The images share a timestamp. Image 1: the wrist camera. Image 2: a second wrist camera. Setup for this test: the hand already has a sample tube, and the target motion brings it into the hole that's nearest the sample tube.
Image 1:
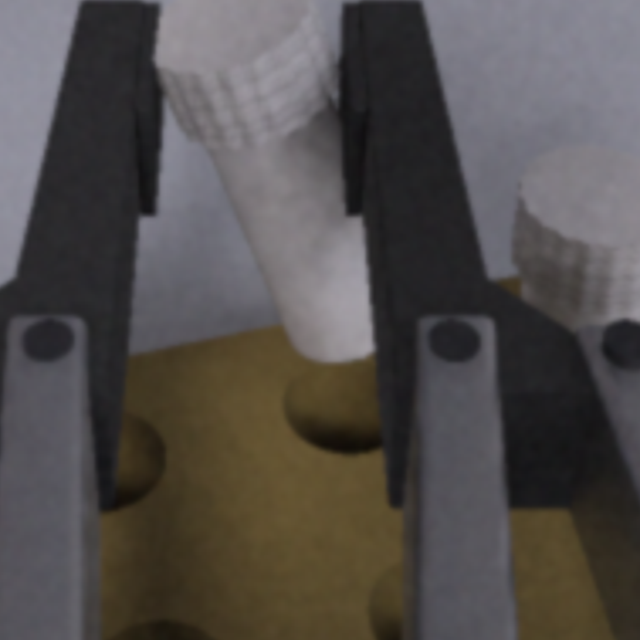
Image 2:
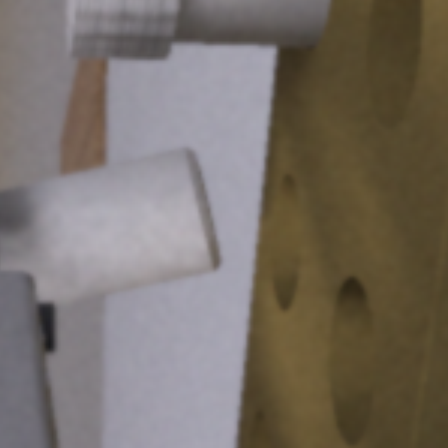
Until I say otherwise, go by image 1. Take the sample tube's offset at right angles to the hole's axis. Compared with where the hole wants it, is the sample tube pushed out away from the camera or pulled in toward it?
Pushed out
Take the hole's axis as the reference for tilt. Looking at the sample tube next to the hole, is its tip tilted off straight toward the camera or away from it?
Its tip is tilted off away from the camera.
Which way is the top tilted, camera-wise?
Toward the camera.
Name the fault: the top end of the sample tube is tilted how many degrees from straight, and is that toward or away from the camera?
2 degrees toward the camera
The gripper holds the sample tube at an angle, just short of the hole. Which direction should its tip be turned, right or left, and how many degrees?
Left, 18 degrees
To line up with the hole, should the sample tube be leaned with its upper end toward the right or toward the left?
Its upper end should be leaned toward the right.
